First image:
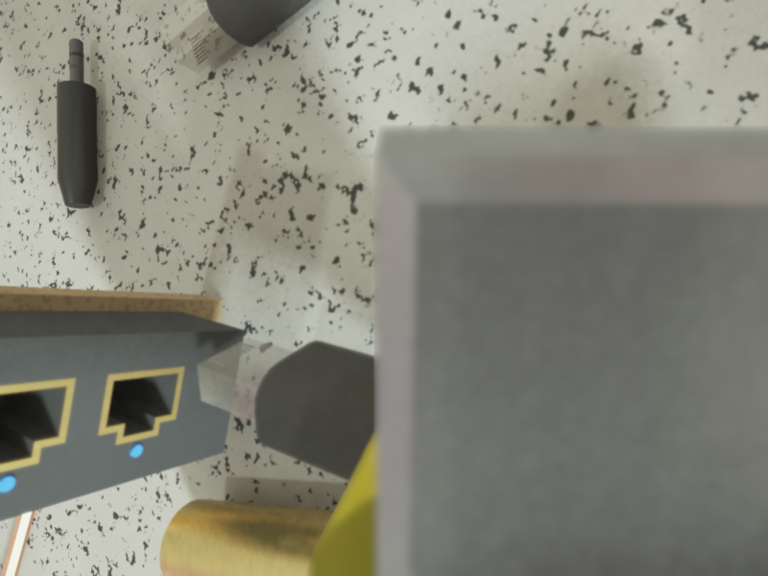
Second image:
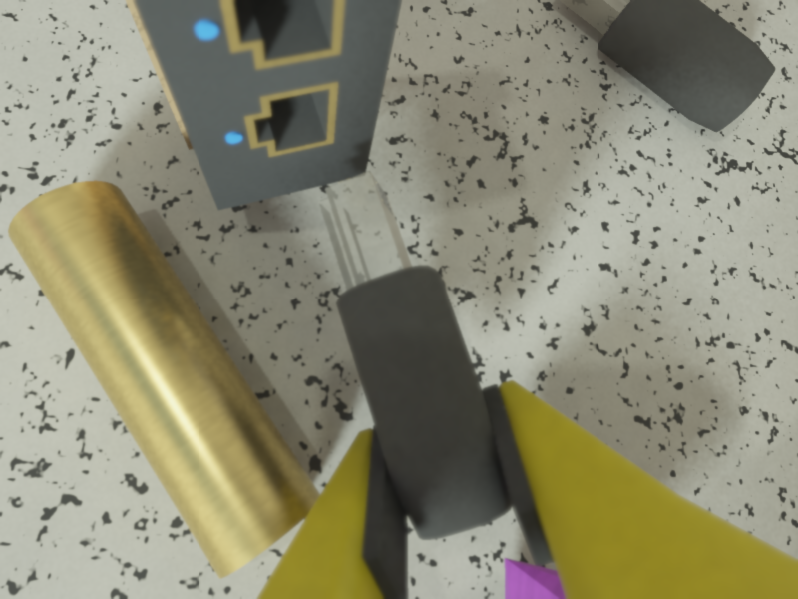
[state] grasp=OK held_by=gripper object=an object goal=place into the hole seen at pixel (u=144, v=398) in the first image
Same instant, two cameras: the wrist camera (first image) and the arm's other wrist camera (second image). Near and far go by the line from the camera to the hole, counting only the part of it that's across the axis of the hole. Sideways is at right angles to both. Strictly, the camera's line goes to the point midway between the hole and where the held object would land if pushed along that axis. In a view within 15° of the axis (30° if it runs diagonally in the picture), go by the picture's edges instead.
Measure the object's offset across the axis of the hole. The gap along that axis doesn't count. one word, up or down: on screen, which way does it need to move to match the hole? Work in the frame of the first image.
down
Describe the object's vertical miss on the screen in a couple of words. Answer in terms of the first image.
Too far up
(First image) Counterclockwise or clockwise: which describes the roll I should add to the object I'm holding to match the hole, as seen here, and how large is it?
Clockwise, 21°.
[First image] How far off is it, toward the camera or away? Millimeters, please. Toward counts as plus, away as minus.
-6.1 mm
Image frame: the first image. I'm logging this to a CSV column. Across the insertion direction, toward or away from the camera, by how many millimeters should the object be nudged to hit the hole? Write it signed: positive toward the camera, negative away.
6.1
